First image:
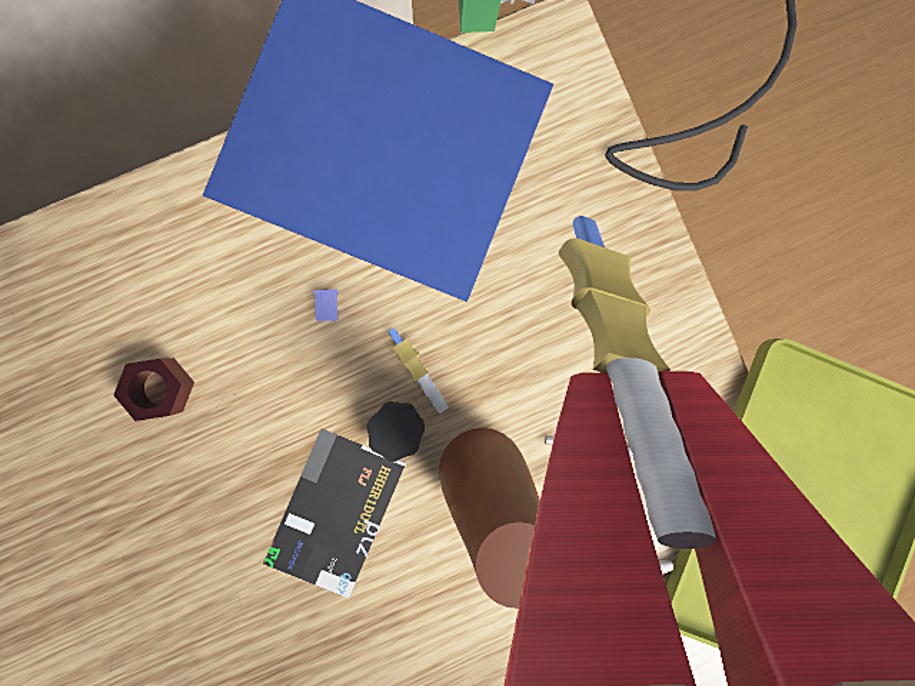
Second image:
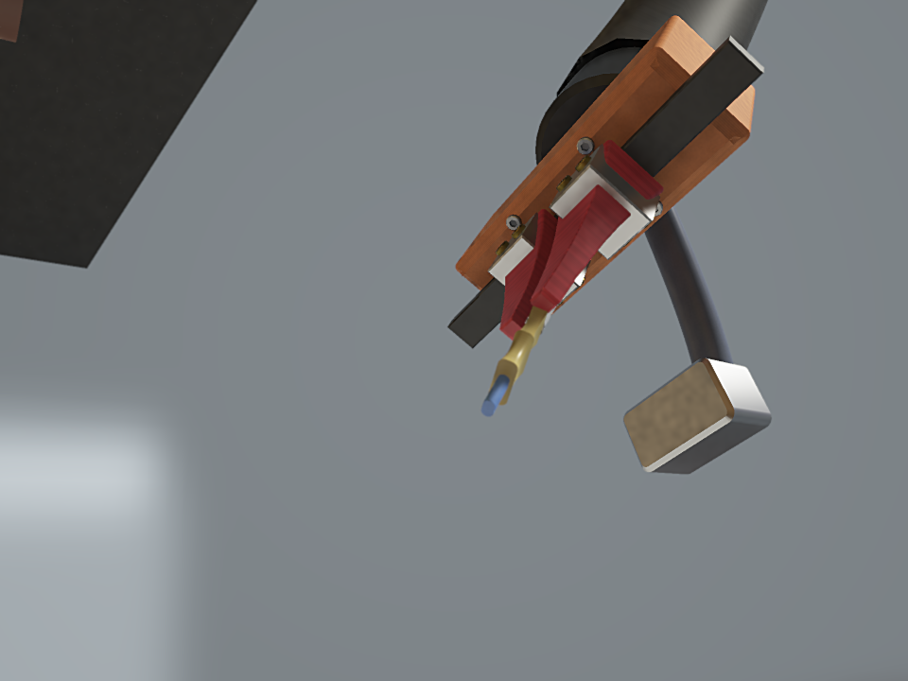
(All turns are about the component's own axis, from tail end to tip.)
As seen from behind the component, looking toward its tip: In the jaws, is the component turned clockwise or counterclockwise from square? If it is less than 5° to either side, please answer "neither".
clockwise

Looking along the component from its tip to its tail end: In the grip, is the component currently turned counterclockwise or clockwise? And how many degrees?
24° counterclockwise

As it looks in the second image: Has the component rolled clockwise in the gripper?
no

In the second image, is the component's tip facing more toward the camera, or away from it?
toward
